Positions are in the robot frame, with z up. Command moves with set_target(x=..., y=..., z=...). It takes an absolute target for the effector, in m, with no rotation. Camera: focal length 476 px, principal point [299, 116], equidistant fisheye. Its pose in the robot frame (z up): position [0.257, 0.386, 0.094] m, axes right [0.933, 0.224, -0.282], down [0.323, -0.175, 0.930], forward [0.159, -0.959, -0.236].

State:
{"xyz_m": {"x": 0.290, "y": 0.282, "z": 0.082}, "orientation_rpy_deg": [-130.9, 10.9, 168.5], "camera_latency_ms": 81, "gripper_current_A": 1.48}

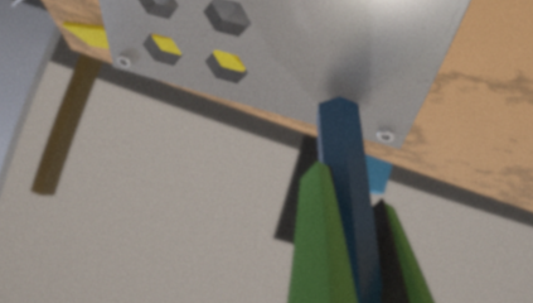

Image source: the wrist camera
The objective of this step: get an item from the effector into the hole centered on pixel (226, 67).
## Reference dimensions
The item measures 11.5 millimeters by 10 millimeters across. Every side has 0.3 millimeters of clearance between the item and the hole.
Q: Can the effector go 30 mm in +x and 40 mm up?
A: set_target(x=0.320, y=0.282, z=0.122)

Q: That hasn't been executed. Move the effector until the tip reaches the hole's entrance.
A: set_target(x=0.261, y=0.274, z=0.079)
